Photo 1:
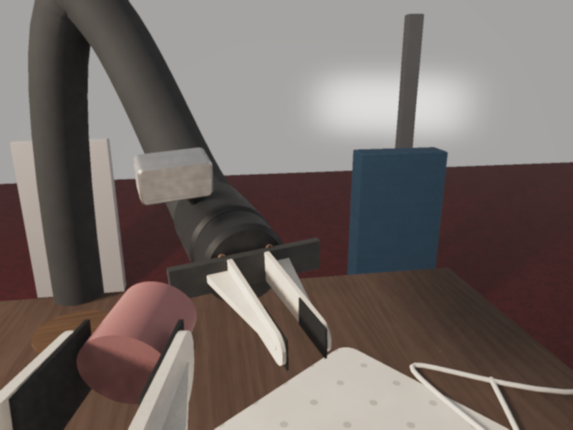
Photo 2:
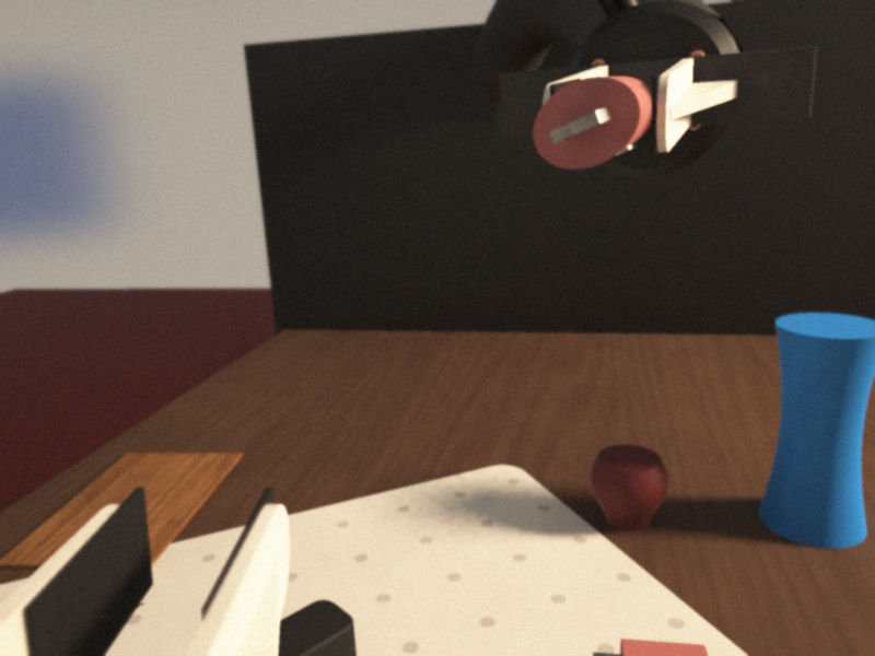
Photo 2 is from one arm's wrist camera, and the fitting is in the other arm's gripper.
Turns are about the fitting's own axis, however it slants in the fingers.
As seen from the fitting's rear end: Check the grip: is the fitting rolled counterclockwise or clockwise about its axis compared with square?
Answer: Clockwise
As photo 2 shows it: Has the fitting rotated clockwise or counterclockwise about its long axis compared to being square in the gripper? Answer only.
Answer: Counterclockwise
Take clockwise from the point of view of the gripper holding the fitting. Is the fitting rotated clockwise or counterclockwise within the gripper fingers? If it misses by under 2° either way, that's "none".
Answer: Clockwise
